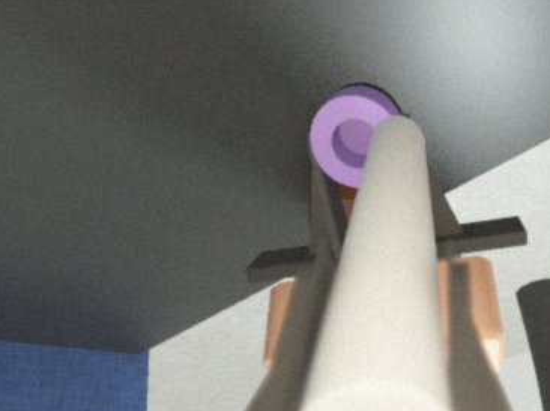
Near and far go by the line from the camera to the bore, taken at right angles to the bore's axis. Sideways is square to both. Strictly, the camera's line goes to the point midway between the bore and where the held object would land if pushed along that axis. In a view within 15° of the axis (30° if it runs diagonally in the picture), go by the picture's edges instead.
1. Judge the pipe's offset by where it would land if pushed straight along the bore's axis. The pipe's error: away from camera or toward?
Toward the camera.

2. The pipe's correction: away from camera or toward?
Away from the camera.

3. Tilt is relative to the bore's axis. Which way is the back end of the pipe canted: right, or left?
It's canted right.

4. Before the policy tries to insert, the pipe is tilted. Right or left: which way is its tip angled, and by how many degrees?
Left, 2 degrees

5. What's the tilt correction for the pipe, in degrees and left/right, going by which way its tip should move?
2° right

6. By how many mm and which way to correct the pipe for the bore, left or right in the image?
11.6 mm left
